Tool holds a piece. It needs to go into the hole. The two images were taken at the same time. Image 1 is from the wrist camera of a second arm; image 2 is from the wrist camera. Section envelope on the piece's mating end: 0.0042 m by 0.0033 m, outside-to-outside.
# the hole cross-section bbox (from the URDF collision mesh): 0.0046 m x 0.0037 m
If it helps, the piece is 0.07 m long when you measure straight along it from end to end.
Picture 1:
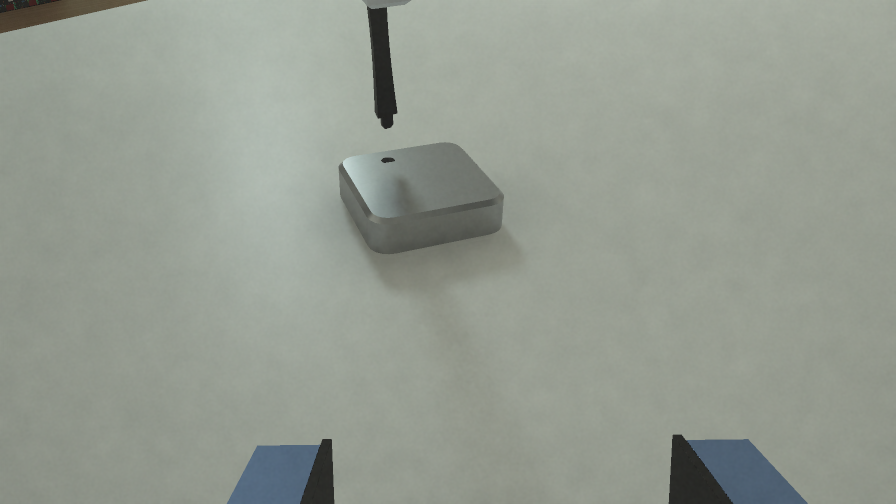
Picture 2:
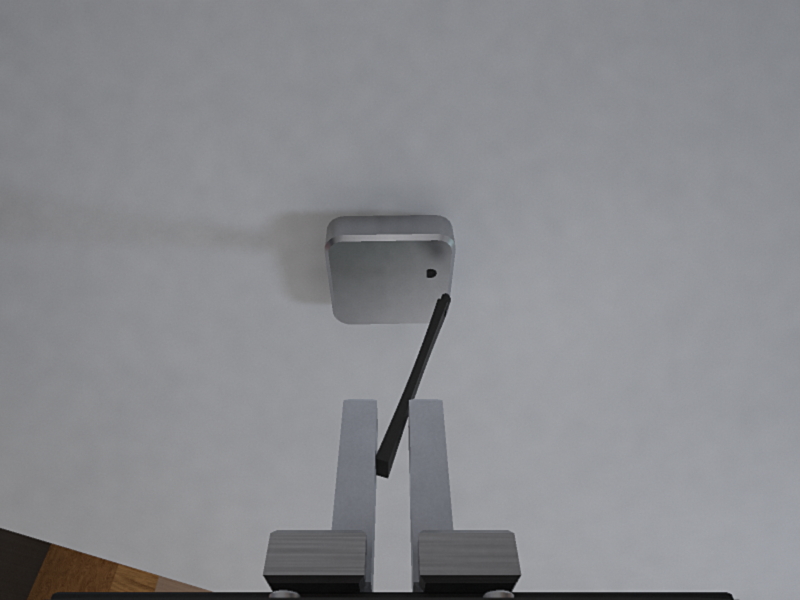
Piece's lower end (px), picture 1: (387, 126)
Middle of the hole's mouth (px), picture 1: (388, 160)
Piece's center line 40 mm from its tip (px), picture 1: (378, 28)
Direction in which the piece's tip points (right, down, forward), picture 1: [0.00, 0.58, 0.82]
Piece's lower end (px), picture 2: (446, 296)
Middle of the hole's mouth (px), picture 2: (430, 273)
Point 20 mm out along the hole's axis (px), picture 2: (434, 315)
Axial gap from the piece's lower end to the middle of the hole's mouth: 9.9 mm
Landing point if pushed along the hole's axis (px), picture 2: (443, 276)
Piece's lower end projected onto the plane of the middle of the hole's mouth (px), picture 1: (388, 153)

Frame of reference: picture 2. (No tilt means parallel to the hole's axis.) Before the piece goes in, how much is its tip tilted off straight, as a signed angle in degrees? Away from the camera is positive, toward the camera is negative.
+12°

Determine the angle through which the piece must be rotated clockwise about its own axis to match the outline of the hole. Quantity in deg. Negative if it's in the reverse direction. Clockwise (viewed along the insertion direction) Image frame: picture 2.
0

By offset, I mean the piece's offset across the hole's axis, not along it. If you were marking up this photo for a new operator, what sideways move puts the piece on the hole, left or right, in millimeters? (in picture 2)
Left, 4.5 mm

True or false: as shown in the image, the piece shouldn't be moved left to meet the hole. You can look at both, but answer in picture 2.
False

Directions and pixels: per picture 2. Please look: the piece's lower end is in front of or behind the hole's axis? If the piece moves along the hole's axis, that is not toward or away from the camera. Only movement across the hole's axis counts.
Behind

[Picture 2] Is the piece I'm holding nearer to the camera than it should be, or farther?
It's farther than it should be.

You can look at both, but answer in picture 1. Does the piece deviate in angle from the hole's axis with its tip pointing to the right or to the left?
Right

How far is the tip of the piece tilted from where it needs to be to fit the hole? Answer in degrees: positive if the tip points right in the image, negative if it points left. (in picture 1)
+3°

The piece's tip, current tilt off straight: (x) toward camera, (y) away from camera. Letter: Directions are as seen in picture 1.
y

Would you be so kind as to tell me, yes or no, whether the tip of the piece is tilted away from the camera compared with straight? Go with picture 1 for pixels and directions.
Yes

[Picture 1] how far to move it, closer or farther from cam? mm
closer, 5.1 mm

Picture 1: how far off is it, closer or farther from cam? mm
farther, 5.1 mm
